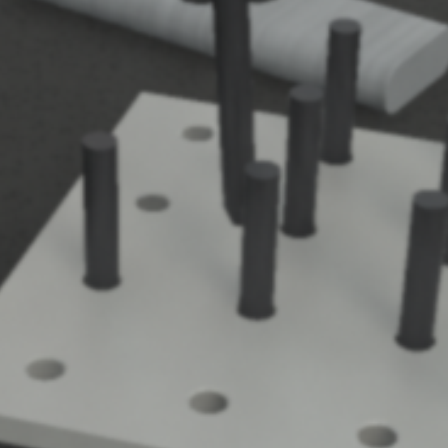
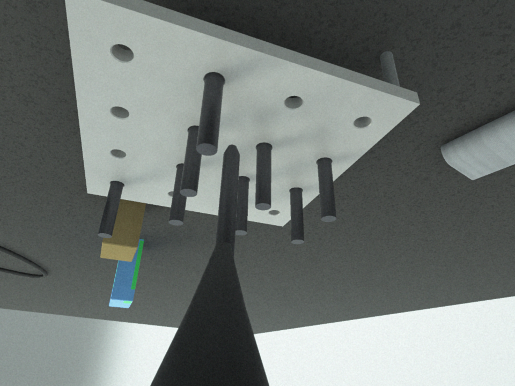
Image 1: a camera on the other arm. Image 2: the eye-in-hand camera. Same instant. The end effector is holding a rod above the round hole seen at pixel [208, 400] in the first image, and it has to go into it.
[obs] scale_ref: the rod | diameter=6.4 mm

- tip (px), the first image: (240, 221)
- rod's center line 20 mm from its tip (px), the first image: (236, 124)
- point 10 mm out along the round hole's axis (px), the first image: (209, 352)
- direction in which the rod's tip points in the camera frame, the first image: [0.04, 0.75, 0.66]
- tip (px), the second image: (232, 147)
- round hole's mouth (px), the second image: (120, 113)
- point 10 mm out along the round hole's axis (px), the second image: (114, 133)
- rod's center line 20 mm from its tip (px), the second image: (229, 190)
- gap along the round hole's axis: 0.9 cm
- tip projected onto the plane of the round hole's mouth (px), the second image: (233, 128)
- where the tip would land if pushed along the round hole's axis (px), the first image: (239, 264)
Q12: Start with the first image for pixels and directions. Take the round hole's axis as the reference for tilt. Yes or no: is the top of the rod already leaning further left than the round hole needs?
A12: yes
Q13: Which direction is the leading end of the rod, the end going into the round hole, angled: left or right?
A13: right
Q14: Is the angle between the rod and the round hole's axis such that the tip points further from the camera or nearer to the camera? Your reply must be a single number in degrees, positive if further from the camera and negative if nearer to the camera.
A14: 0.2
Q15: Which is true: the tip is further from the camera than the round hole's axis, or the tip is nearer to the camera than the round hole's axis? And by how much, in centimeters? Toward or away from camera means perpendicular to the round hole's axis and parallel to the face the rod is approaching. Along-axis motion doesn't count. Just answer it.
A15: 4.4 cm further
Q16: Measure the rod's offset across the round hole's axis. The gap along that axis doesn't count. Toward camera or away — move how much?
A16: 44 mm toward the camera.
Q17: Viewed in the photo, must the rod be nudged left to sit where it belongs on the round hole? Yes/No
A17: Yes
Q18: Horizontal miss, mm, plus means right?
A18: 5 mm
